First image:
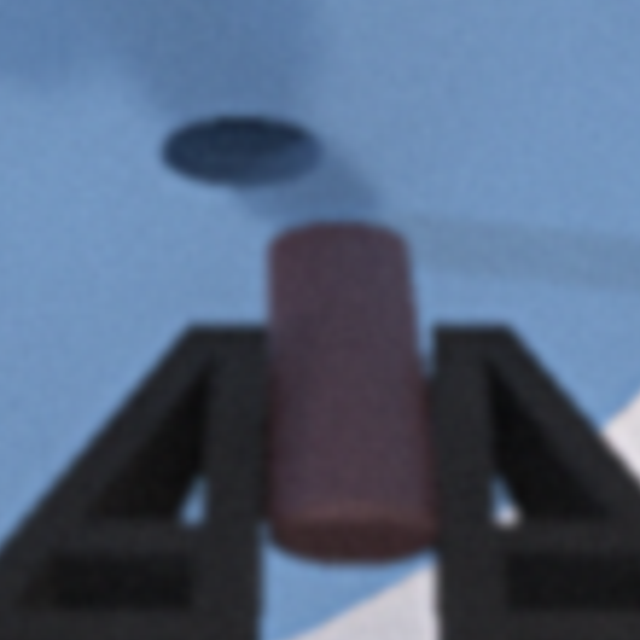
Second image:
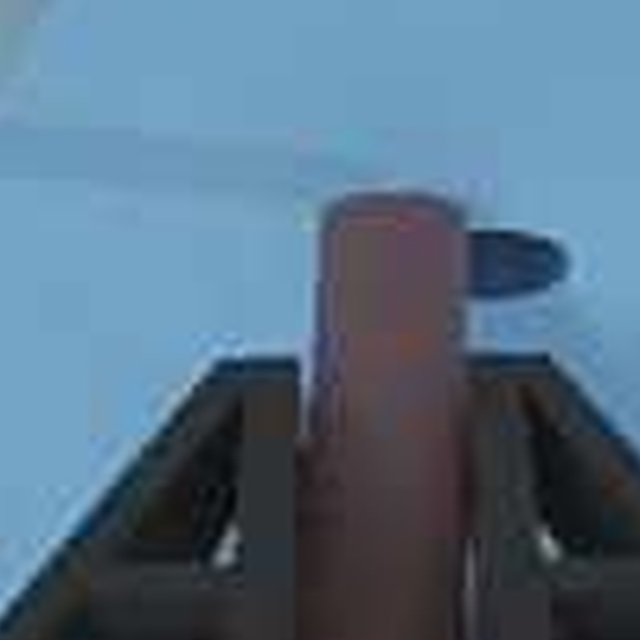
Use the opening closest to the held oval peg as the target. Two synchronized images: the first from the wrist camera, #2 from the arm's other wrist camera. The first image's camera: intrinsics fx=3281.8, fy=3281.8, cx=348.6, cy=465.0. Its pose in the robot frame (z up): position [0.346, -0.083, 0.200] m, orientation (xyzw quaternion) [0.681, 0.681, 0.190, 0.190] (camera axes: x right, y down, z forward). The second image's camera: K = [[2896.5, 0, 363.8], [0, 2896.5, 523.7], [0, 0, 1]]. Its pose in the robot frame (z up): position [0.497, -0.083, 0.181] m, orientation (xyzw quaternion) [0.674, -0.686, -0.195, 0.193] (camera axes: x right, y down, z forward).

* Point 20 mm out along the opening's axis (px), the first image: (230, 327)

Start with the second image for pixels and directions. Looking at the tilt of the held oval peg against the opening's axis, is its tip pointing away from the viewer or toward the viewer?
Toward

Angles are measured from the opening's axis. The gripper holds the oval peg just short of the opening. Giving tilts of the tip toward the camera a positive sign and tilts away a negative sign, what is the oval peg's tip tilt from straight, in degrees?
+8°
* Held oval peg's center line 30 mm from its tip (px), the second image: (384, 574)

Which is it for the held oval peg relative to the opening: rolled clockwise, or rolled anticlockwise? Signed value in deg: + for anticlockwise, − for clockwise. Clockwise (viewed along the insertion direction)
0
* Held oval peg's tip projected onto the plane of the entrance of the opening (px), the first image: (337, 226)
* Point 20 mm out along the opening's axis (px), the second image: (504, 447)
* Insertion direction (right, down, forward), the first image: [0.00, -0.52, 0.86]
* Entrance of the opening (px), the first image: (241, 152)

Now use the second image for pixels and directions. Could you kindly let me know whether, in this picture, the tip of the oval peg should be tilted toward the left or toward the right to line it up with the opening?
The tip should be tilted toward the left.

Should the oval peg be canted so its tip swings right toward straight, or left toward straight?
Left
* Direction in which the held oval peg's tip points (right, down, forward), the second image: [0.02, -0.64, 0.77]
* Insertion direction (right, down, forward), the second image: [0.00, -0.53, 0.85]
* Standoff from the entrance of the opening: 2 mm
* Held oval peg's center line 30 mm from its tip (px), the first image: (351, 458)
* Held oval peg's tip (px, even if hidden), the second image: (393, 210)
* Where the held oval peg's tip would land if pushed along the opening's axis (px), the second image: (392, 192)

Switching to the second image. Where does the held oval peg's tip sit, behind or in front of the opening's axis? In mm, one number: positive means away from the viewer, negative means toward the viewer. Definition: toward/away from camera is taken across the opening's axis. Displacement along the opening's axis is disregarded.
-5

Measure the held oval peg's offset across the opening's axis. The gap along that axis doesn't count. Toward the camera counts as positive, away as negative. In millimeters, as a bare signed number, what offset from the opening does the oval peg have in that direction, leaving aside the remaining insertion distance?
5
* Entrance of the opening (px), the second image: (488, 265)
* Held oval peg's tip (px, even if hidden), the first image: (337, 245)

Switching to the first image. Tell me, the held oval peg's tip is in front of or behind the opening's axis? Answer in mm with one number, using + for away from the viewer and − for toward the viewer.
4

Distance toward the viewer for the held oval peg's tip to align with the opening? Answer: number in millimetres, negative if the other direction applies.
4

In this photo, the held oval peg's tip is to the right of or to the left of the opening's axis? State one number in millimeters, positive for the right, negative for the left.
5
